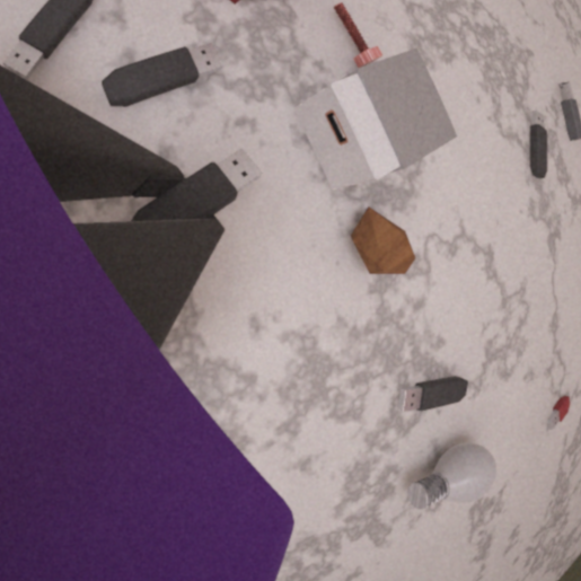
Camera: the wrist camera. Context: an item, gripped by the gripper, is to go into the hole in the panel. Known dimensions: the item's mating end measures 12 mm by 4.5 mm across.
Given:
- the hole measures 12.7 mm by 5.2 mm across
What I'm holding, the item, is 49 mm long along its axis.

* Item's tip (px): (251, 162)
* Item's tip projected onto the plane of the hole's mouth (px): (332, 124)
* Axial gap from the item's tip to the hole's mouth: 39.4 mm
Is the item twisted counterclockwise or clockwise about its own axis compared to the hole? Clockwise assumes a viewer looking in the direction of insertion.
Counterclockwise
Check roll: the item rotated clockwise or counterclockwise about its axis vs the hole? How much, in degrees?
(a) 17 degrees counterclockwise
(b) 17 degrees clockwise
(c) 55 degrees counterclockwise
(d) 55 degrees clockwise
a
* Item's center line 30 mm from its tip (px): (182, 208)
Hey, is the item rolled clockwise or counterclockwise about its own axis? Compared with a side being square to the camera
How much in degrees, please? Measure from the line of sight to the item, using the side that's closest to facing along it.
Counterclockwise, 15 degrees
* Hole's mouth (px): (336, 127)
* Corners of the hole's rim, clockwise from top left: (326, 115), (332, 111), (346, 140), (339, 143)
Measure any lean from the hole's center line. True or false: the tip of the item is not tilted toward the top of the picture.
False
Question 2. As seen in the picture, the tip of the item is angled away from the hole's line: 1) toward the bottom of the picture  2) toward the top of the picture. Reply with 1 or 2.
2
